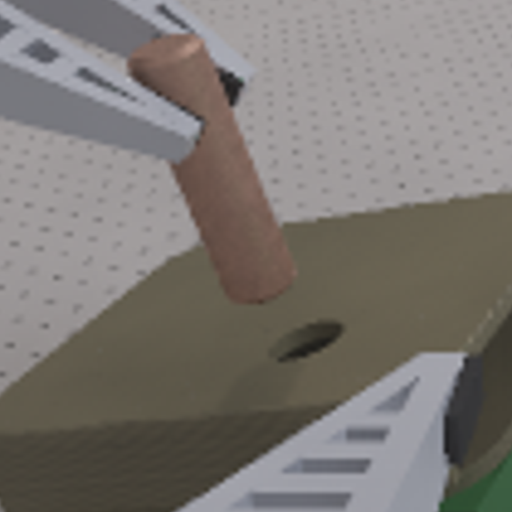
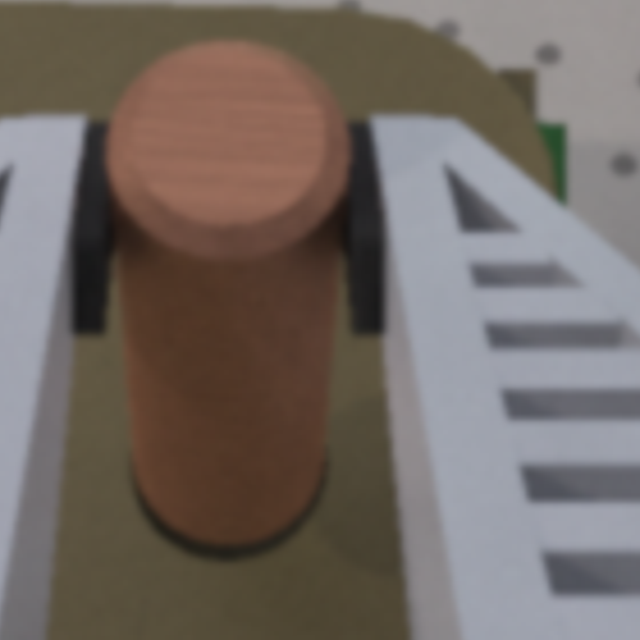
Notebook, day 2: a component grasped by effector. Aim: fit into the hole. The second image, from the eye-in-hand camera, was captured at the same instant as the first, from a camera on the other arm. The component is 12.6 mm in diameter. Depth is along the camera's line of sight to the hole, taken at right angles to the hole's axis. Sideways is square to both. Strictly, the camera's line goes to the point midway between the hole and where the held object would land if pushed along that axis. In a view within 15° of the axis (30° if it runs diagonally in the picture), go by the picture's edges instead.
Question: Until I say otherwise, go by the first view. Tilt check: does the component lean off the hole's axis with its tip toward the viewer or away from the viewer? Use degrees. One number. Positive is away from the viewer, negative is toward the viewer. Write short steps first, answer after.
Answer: If it were straight, the component would be seen about 71° from end-on
It's seen about 64° from end-on
Its back end leans 71 - 64 = 7° toward the viewer, so its tip points away from the viewer
Answer: 7
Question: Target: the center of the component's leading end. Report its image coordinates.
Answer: (264, 289)
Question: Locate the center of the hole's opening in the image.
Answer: (305, 340)
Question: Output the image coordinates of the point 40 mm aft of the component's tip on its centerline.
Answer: (178, 85)
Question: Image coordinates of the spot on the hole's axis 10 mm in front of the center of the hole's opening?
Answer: (286, 291)
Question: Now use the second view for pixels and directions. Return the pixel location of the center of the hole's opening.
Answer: (228, 461)
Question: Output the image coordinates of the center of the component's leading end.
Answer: (228, 457)
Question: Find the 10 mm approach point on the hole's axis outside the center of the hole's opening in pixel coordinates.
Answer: (213, 418)
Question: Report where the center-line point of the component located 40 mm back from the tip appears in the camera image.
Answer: (228, 195)
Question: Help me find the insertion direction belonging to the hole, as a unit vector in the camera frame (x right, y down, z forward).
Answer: [0.10, 0.50, 0.86]
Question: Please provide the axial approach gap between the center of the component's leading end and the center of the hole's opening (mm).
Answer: 11.7 mm
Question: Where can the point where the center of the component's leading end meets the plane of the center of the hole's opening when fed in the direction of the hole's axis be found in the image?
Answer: (245, 506)
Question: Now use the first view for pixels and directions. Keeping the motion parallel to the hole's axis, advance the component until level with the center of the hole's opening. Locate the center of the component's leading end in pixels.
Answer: (287, 346)
